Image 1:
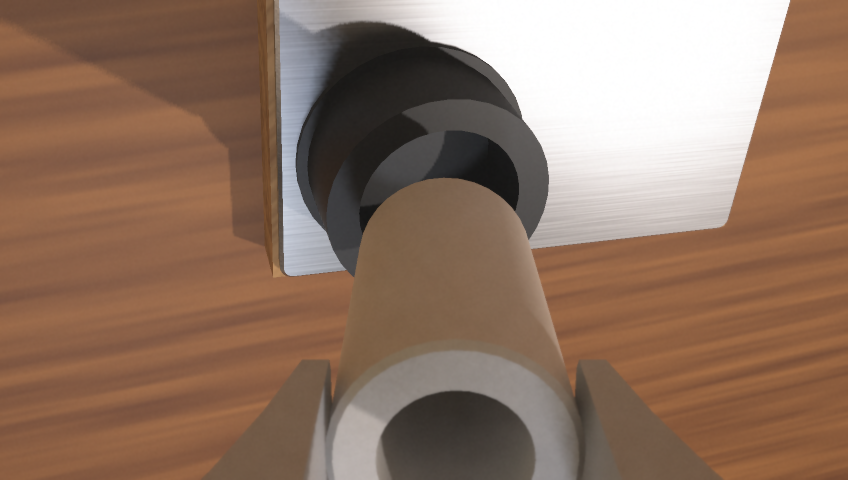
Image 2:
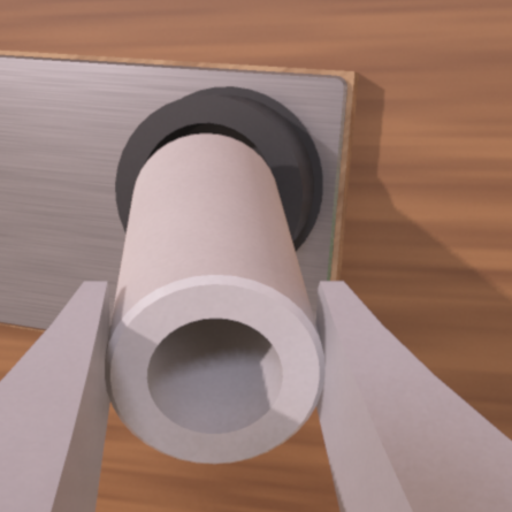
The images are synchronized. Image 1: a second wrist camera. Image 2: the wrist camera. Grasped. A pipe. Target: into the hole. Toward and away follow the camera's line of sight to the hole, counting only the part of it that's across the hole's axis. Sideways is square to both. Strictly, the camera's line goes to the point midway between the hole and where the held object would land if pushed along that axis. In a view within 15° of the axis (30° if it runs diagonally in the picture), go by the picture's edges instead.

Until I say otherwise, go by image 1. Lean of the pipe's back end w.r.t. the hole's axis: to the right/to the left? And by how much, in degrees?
left, 8°
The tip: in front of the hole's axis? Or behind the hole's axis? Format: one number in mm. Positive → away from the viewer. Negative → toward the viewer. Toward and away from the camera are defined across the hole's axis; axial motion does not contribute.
-1.9
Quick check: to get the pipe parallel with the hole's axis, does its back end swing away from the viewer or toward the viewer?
away
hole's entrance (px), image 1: (440, 205)
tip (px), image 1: (444, 259)
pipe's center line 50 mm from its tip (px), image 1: (453, 418)
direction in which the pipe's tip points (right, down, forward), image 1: [0.00, -0.35, 0.94]
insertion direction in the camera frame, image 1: [-0.28, -0.55, 0.79]
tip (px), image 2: (205, 203)
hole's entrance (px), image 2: (205, 192)
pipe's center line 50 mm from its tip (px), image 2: (212, 340)
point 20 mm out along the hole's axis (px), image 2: (178, 204)
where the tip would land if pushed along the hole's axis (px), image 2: (225, 193)
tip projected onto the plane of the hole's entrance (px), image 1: (417, 208)
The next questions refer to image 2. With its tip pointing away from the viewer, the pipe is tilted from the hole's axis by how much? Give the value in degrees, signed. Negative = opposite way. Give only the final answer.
8
